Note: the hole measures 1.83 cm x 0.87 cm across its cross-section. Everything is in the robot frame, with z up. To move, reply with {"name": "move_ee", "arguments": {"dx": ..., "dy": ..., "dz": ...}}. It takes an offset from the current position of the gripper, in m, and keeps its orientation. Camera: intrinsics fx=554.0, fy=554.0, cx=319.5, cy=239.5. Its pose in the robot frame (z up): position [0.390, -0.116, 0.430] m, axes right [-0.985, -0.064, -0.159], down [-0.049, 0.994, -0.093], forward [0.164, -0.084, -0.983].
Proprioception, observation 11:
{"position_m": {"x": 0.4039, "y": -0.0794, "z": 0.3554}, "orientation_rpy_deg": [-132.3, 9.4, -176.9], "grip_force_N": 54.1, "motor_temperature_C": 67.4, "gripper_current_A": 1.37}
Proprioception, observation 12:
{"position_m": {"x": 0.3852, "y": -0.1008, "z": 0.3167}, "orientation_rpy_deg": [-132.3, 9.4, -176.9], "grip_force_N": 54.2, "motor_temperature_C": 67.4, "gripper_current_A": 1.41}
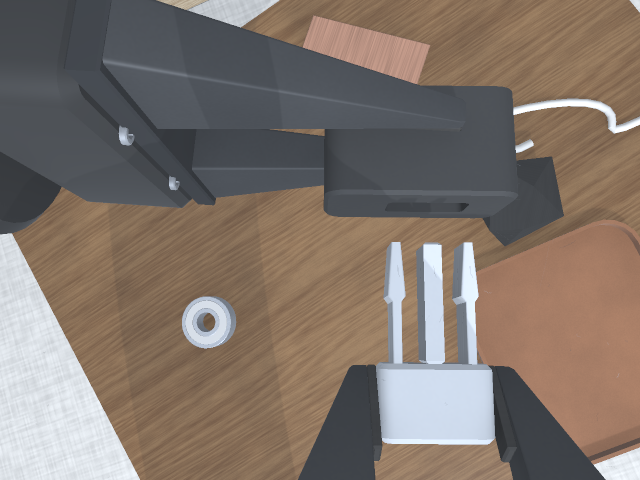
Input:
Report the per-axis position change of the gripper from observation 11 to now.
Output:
{"x": -0.0187, "y": -0.0214, "z": -0.0387}
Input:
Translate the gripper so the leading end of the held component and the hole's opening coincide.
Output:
{"name": "move_ee", "arguments": {"dx": 0.0005, "dy": -0.0101, "dz": -0.0151}}
